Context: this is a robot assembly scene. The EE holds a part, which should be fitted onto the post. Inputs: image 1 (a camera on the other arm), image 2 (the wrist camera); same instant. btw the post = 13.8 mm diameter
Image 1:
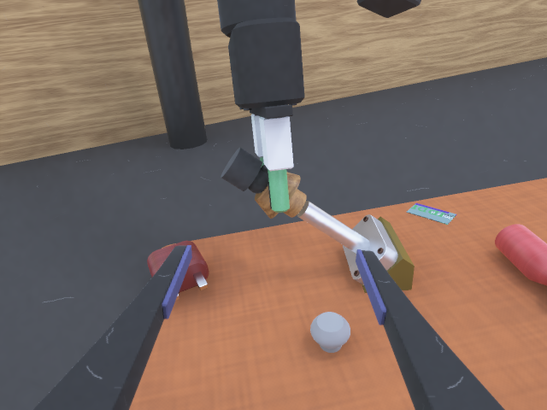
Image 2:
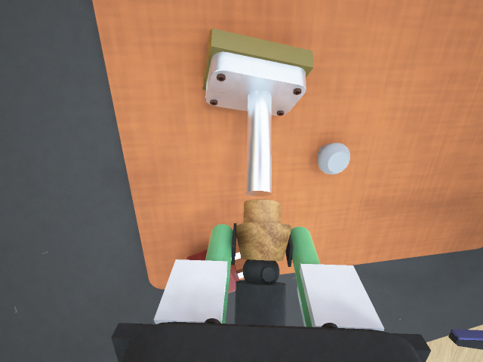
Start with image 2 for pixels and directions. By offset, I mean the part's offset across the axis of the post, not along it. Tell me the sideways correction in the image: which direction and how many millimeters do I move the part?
Left, 2.0 mm

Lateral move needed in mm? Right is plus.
-2.0 mm

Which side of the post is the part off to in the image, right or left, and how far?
Right, 2.0 mm
